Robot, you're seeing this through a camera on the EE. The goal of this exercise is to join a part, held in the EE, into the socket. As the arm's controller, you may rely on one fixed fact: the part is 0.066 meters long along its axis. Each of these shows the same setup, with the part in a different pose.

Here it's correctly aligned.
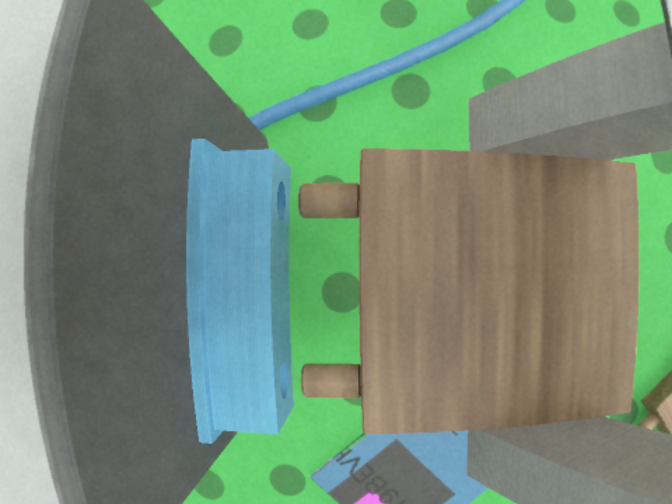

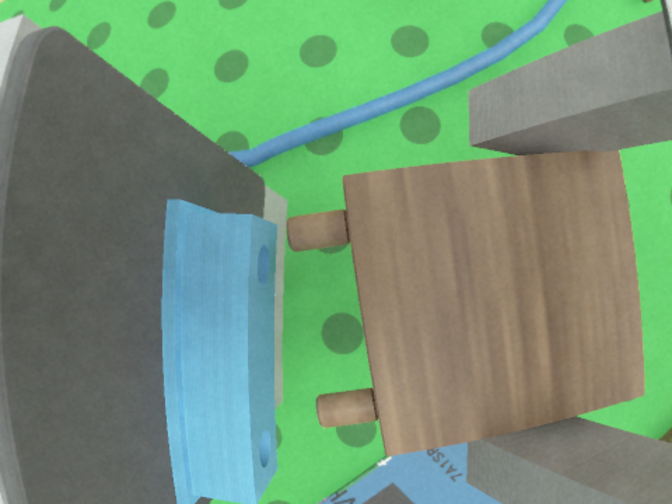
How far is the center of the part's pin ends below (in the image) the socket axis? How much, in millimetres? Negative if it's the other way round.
-7
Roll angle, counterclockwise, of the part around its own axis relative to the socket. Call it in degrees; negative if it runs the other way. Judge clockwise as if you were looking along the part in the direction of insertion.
1.8
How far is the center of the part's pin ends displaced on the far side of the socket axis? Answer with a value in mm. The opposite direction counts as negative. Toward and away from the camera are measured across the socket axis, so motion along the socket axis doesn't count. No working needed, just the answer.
4
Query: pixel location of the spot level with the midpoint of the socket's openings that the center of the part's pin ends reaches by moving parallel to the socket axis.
[269, 323]
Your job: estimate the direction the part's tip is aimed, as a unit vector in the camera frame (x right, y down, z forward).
[-0.98, 0.14, -0.12]
